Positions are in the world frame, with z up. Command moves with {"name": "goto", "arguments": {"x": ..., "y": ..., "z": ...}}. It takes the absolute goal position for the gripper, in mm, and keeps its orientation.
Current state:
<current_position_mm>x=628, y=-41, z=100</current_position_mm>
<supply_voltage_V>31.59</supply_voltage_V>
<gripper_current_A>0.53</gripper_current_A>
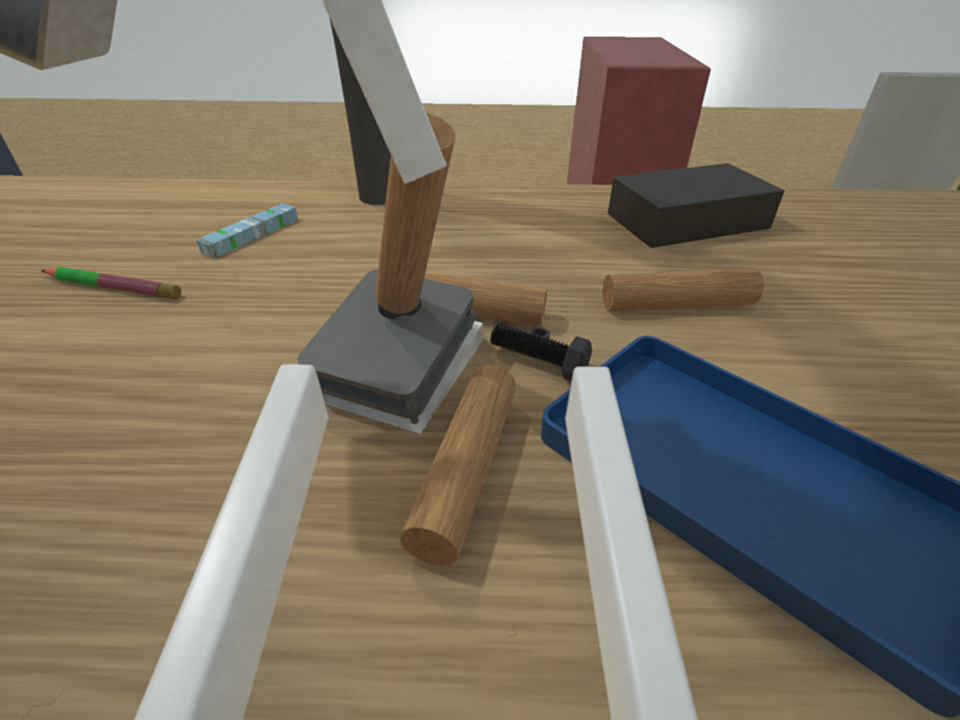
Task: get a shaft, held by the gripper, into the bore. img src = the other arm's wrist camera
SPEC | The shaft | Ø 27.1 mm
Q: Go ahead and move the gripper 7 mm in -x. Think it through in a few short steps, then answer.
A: Now at x=628, y=-41, z=100
Move by x=-7, y=0, z=0
x: 628 - 7 = 621
y: -41 + 0 = -41
z: 100 + 0 = 100
Final answer: {"name": "goto", "arguments": {"x": 621, "y": -41, "z": 100}}
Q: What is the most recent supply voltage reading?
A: 31.59 V
